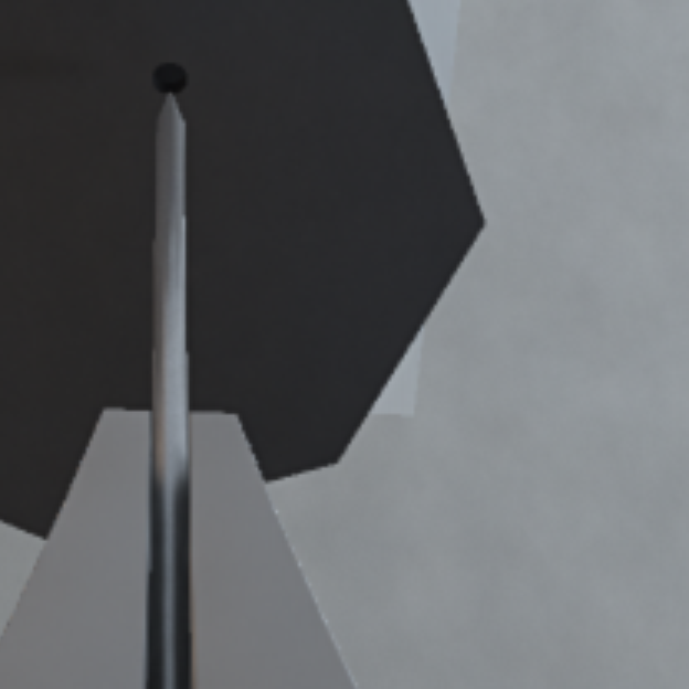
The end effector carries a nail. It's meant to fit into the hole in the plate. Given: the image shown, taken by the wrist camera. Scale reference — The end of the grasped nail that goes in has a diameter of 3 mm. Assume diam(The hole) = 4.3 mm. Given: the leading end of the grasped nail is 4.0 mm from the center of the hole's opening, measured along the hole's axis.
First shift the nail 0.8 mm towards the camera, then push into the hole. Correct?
Not yet. That move goes the wrong way. Swing the nail's rear end 7 degrees towards the camera, pivoting on its tip. Move the nail 0.8 mm away from the camera. Then push it straight in.
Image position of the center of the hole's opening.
[169, 78]
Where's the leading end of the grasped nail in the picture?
[170, 94]
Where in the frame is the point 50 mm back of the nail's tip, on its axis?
[169, 576]
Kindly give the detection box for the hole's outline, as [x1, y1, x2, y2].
[151, 62, 187, 94]
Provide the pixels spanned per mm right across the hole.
8.4
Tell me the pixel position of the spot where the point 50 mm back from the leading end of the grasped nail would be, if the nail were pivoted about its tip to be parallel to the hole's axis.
[182, 516]
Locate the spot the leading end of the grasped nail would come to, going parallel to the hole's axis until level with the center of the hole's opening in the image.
[169, 72]
